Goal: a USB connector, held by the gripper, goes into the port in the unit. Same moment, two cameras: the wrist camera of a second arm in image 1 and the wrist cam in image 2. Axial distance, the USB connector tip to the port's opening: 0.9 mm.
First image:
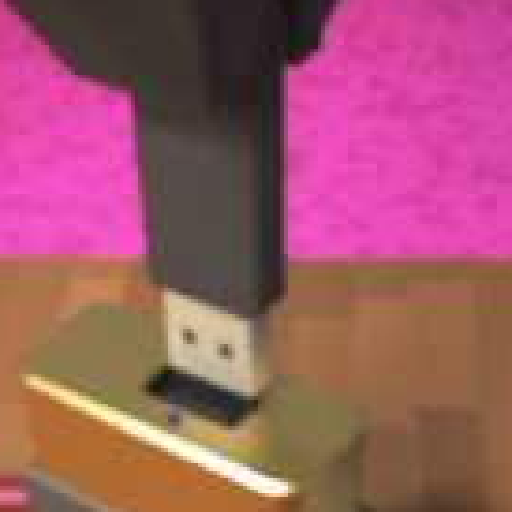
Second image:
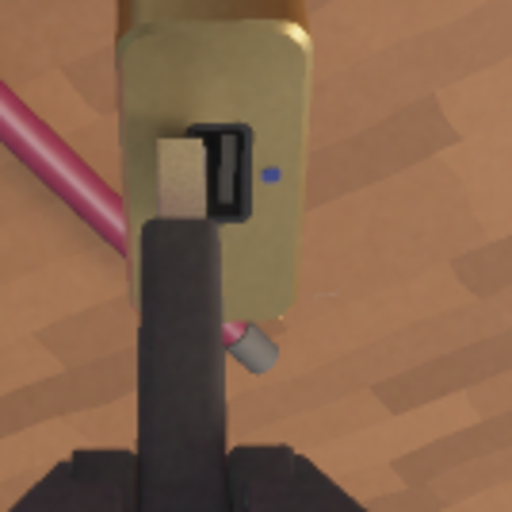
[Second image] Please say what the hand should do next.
Shift the USB connector 3.8 mm right. Then slide it straight in.
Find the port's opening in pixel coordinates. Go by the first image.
(200, 395)
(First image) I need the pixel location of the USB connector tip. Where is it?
(220, 372)
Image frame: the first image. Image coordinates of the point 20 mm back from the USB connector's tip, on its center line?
(212, 225)
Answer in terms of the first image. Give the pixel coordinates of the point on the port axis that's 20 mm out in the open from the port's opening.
(190, 250)
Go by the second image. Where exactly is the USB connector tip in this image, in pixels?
(180, 180)
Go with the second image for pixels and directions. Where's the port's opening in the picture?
(218, 175)
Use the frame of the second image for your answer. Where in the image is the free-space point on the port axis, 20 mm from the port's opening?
(227, 329)
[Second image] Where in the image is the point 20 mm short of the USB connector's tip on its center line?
(181, 337)
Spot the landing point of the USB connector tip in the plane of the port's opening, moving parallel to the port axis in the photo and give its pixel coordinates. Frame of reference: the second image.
(180, 173)
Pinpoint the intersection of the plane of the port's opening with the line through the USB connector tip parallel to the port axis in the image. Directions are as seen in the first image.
(220, 378)
